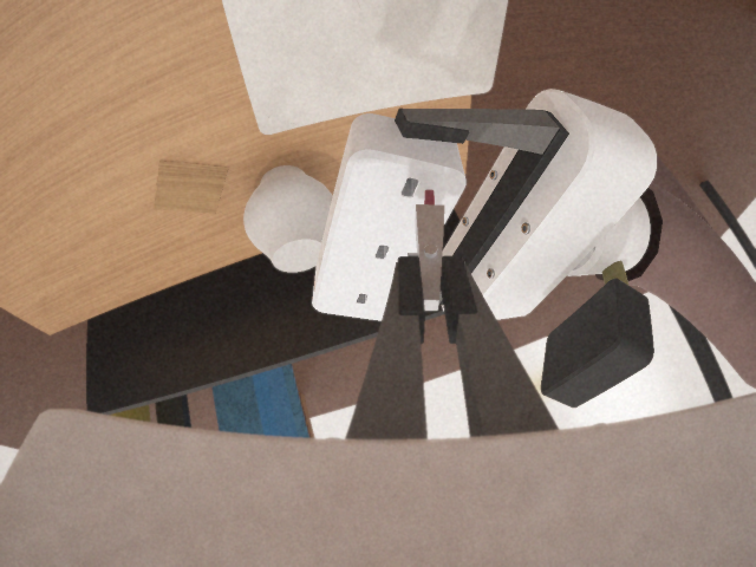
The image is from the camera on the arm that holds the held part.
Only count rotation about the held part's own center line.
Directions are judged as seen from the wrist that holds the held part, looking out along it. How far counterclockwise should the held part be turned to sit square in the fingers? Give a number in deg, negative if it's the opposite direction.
-0.3
